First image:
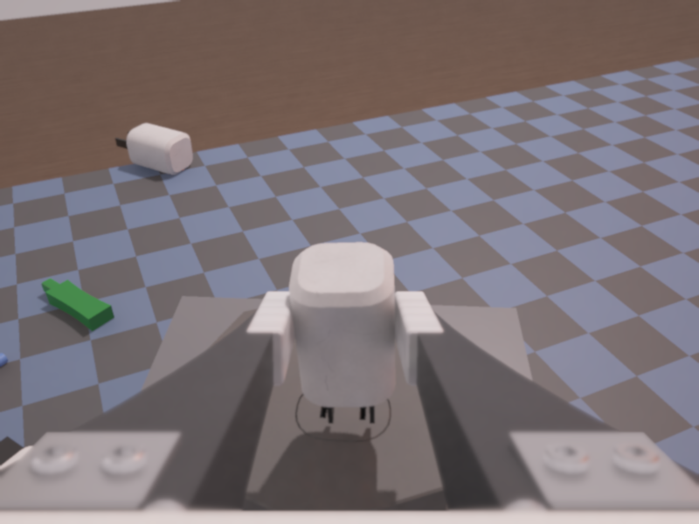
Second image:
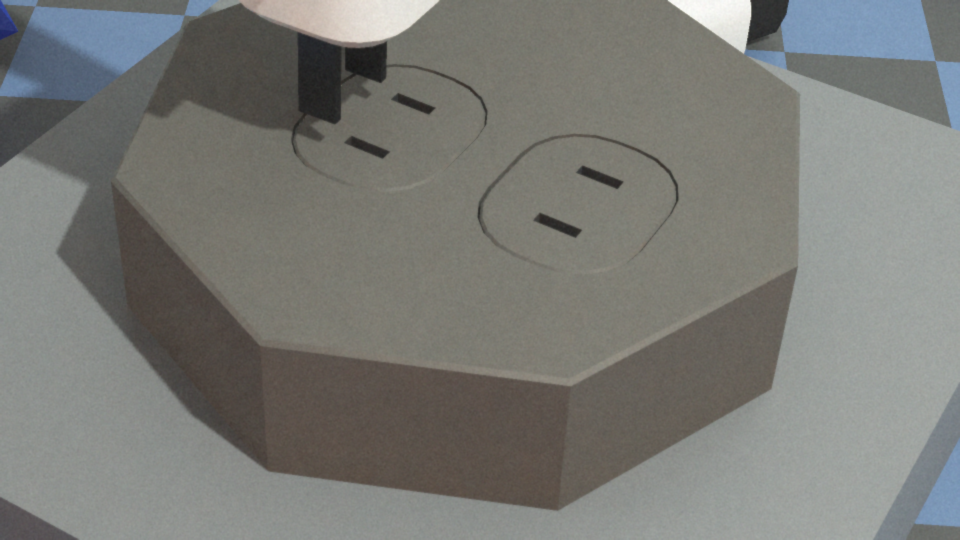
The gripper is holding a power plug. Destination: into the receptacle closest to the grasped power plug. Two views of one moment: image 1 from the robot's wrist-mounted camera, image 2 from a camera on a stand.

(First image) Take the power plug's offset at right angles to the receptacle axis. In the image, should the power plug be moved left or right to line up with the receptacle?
Left
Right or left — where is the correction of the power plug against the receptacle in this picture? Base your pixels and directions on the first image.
Left
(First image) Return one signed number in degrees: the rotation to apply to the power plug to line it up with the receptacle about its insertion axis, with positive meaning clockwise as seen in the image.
2
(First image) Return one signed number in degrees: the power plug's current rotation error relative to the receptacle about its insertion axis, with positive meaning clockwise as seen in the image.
-2
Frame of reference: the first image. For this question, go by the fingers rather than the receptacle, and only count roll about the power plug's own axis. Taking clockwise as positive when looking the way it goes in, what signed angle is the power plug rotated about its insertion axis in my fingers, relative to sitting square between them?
2°
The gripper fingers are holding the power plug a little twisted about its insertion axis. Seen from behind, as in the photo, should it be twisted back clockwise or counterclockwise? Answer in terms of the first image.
Counterclockwise
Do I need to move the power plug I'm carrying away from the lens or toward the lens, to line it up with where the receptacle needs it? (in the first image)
I need to move it away from the lens.
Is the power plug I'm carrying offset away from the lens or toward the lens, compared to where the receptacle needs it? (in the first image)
It's offset toward the lens.
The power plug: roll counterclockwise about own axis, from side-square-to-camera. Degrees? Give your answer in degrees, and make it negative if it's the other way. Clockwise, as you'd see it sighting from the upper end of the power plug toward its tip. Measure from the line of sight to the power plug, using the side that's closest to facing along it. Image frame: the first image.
-5
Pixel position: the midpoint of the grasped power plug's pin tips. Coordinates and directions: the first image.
[351, 416]
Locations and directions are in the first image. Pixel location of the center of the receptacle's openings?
[343, 410]
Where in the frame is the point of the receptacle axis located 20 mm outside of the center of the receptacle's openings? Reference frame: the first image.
[342, 366]
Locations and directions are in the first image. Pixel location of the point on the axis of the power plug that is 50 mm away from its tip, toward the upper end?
[343, 289]
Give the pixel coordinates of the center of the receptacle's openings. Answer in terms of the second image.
[390, 125]
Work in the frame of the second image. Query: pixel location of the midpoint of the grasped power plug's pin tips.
[342, 96]
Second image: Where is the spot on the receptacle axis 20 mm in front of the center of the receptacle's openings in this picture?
[391, 12]
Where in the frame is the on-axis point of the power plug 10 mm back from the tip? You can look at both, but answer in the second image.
[343, 38]
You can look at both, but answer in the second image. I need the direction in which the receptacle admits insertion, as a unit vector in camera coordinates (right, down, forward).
[-0.04, 0.74, 0.67]
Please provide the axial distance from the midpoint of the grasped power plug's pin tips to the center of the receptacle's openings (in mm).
4.7 mm
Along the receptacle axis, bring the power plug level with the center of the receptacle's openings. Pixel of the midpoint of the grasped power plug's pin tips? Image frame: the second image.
[343, 121]
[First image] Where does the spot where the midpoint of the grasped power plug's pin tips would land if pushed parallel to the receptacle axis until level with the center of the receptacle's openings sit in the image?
[351, 426]
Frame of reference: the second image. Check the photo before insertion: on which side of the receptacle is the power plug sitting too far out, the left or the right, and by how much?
The left, 7.0 mm
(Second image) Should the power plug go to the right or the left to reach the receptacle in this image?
The right
